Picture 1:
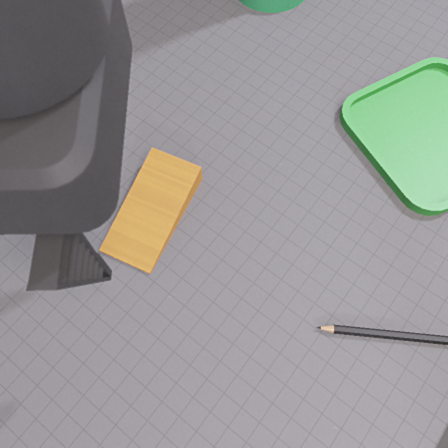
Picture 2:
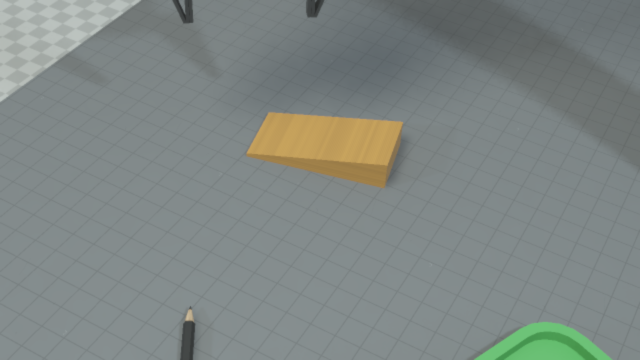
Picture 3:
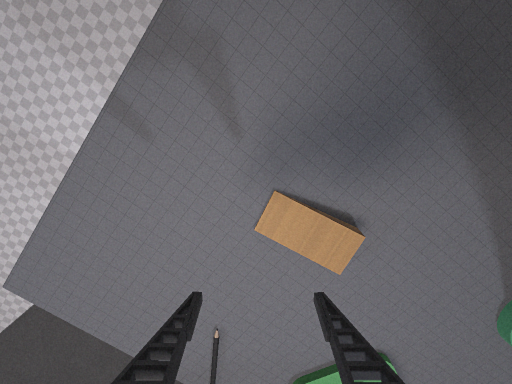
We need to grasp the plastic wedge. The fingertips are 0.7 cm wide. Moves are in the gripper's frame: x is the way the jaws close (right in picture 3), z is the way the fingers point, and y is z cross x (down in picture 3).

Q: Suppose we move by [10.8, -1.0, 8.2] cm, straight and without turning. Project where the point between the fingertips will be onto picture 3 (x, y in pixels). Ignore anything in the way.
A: [370, 226]

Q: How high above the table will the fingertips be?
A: 2.8 cm

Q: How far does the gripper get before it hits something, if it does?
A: All the way

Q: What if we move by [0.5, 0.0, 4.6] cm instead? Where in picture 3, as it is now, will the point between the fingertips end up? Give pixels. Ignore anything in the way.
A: [263, 256]

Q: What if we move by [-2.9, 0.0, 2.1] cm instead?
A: [218, 275]

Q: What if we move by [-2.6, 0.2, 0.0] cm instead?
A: [218, 298]

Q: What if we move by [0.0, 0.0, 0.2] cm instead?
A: [257, 293]
